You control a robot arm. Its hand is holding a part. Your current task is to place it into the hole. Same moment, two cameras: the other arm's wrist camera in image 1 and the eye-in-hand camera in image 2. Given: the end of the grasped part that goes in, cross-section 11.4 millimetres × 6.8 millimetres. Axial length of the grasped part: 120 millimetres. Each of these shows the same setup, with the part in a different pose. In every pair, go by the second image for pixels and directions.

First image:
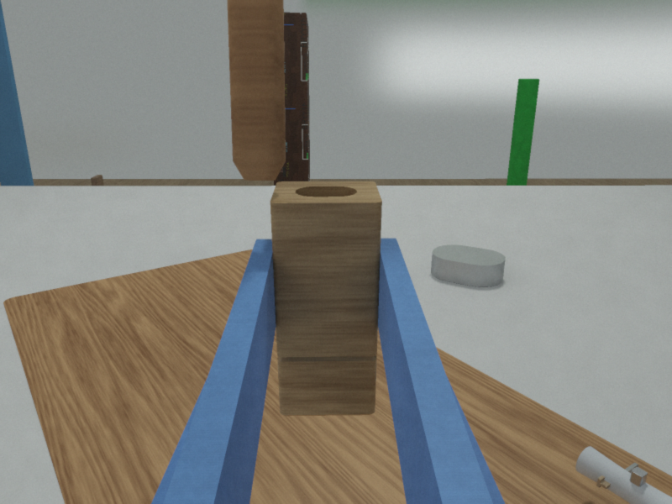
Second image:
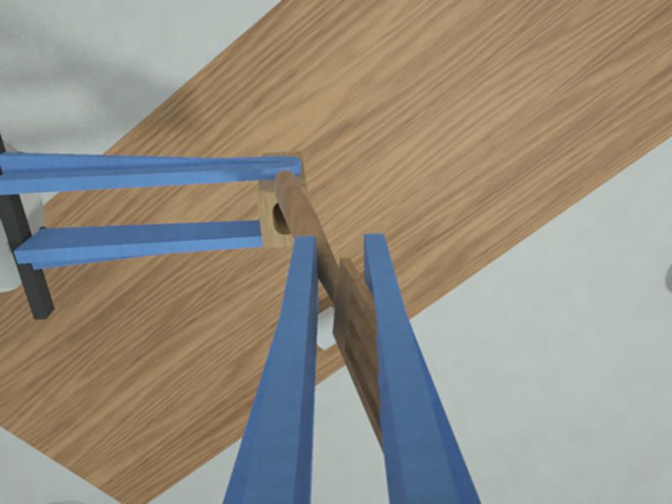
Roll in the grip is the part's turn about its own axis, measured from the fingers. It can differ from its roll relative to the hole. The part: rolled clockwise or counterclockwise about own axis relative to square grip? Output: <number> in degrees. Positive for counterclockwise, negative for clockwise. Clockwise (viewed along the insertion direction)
-8

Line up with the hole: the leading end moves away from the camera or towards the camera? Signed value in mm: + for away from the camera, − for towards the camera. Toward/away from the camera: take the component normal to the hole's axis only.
+14.3

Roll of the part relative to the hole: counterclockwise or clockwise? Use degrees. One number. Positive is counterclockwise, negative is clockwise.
-8

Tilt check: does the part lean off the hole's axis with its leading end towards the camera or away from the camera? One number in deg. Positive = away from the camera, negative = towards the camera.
0

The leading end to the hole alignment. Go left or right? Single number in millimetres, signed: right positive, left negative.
+0.4
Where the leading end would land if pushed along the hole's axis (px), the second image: [283, 180]
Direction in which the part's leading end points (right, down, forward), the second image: [-0.24, -0.42, 0.88]

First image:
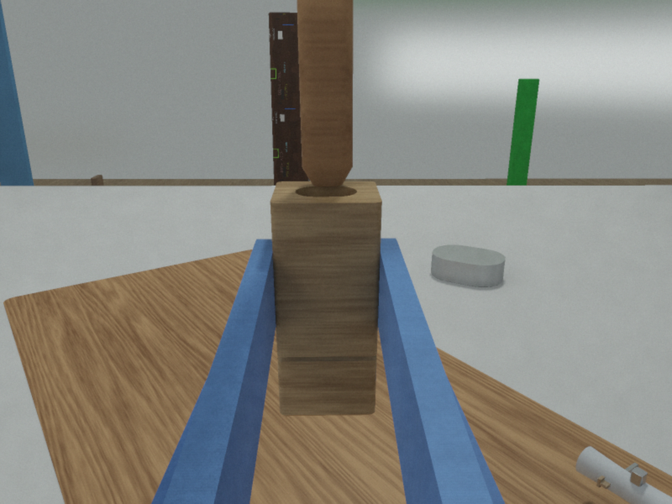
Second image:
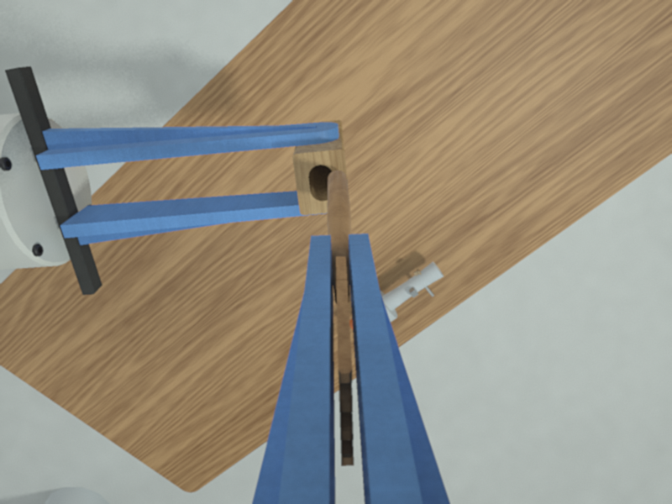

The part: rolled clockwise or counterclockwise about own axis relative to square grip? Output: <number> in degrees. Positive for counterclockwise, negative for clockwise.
-1

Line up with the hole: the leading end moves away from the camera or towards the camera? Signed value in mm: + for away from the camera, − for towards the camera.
+0.3

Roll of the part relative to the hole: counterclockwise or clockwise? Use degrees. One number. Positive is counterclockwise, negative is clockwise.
-4

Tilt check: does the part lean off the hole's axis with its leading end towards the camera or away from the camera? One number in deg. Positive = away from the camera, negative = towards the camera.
+1

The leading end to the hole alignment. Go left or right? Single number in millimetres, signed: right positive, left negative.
-5.7
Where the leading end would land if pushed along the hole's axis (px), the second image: [337, 182]
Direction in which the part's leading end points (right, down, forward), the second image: [-0.01, -0.42, 0.91]

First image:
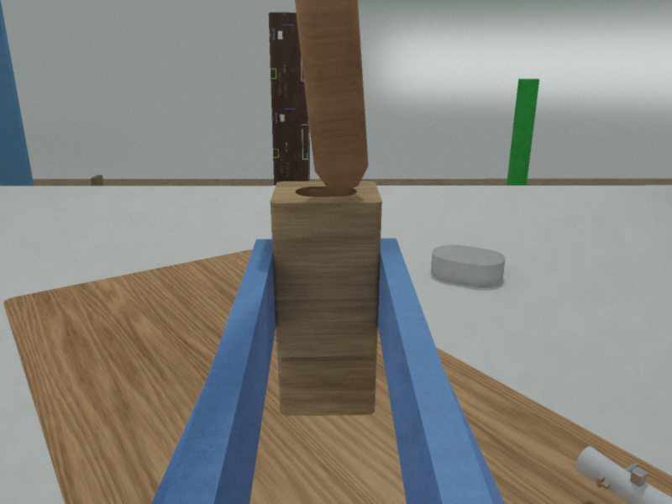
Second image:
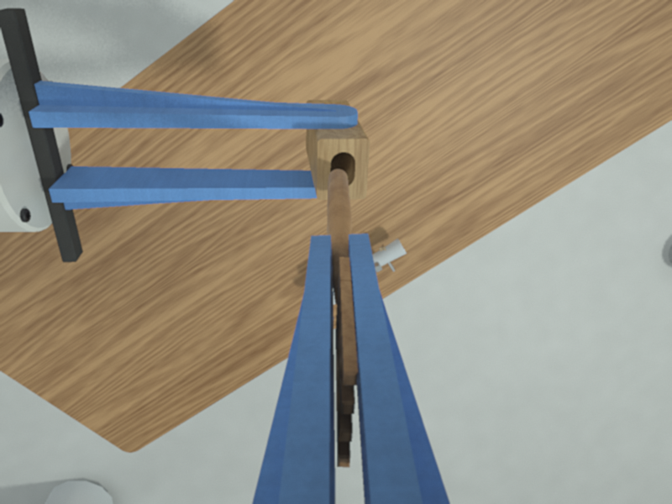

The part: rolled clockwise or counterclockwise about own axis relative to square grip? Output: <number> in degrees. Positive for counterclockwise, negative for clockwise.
-5

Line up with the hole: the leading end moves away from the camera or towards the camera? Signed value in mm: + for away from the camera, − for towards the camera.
-2.7

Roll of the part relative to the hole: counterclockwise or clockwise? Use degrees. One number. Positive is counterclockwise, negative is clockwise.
-1

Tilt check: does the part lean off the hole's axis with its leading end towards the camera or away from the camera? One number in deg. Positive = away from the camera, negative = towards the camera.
+7

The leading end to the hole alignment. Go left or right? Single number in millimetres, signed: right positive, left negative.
+3.1
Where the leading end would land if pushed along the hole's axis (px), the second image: [336, 179]
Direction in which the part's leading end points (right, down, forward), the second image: [-0.01, -0.42, 0.91]
